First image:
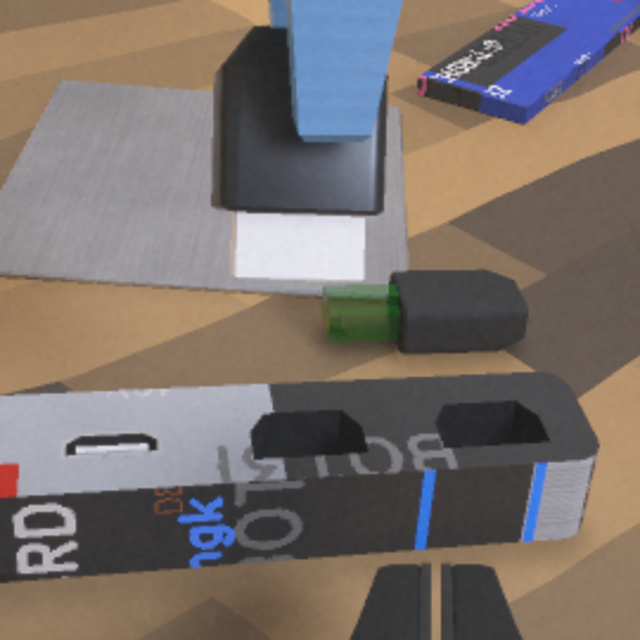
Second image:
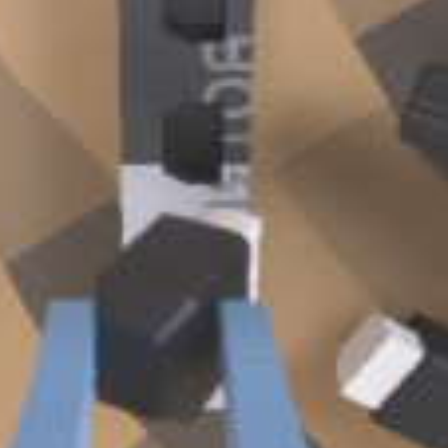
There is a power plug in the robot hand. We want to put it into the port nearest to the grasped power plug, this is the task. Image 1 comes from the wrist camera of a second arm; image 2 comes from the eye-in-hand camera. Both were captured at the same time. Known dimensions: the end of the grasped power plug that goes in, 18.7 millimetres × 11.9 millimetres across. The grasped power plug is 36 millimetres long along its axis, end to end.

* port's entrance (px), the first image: [307, 433]
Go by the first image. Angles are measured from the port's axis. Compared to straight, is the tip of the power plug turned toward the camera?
Yes
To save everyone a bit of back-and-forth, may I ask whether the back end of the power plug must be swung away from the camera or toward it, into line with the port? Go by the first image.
Toward
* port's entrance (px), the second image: [193, 143]
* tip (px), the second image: [226, 255]
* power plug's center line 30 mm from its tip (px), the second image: [145, 348]
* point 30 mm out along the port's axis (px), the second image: [200, 225]
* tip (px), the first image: [294, 278]
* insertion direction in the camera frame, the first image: [-0.10, 0.84, 0.53]
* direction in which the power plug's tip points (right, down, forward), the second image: [0.47, -0.32, 0.83]
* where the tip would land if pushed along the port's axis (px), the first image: [285, 451]
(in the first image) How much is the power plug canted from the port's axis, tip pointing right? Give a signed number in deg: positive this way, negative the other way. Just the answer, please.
2
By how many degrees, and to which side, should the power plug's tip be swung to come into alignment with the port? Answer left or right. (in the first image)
2 degrees, left
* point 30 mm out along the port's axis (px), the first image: [317, 279]
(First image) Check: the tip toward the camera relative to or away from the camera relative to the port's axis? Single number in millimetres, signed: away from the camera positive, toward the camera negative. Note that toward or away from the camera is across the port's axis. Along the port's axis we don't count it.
-5.1
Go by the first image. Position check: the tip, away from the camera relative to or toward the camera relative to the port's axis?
toward
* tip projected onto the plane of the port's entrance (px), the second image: [214, 162]
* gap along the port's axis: 33.1 mm
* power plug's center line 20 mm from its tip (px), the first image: [297, 143]
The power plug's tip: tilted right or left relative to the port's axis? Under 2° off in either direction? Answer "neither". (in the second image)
right
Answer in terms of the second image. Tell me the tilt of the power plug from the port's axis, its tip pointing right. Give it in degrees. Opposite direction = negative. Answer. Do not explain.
27
